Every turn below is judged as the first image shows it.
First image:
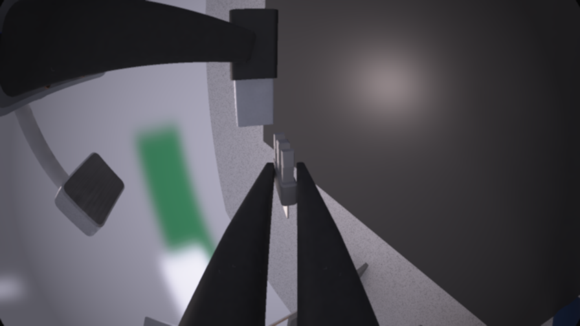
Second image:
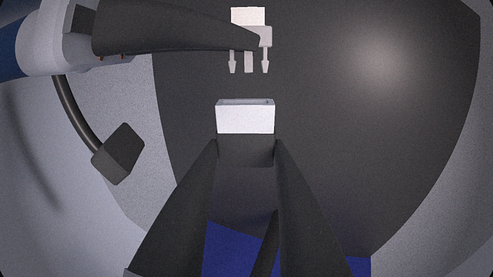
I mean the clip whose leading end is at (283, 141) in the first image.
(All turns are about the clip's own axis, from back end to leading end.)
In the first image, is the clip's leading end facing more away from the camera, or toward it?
toward
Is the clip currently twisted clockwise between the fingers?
no
